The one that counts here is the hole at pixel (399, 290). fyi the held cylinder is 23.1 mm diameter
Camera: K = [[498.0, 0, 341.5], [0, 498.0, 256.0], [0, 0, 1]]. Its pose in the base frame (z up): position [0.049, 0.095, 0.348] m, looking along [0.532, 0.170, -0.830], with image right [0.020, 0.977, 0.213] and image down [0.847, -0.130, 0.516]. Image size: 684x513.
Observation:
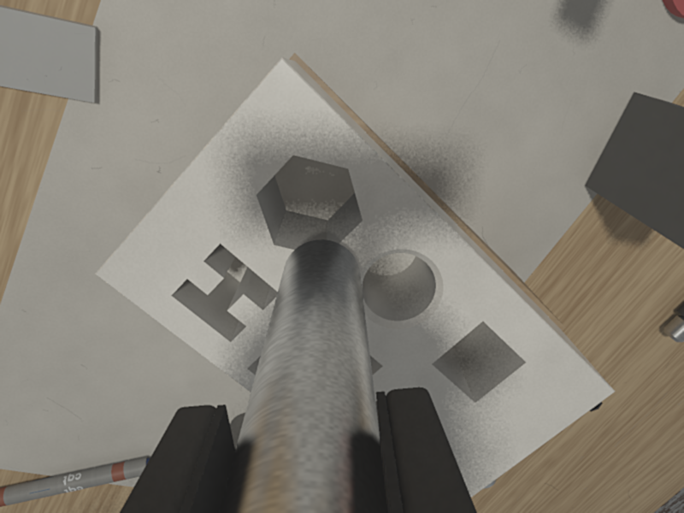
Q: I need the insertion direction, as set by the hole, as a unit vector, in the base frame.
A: [0.21, 0.19, -0.96]
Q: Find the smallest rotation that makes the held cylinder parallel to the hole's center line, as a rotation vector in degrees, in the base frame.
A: [0, 0, 0]
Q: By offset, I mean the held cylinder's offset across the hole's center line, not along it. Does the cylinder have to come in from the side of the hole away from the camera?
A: No
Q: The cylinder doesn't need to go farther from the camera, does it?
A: Yes, it does.
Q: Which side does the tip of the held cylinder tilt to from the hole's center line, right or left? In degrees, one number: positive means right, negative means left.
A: 0
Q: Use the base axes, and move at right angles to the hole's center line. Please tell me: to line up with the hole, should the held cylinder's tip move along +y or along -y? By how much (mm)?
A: +y, 23.7 mm
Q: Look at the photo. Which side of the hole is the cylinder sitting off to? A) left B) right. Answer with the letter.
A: A
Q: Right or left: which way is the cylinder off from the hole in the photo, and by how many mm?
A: Left, 23.5 mm
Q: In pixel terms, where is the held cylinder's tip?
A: [321, 275]
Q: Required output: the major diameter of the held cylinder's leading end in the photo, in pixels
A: 77 px
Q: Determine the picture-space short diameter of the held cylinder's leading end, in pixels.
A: 70 px
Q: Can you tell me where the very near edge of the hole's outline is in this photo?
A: [396, 255]
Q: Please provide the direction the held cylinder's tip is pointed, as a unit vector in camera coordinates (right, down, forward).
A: [-0.01, -0.35, 0.94]
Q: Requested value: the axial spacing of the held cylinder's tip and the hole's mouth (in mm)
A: 8.2 mm
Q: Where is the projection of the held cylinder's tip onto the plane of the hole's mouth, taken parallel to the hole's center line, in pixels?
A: [322, 265]
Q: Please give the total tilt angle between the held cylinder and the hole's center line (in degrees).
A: 0°
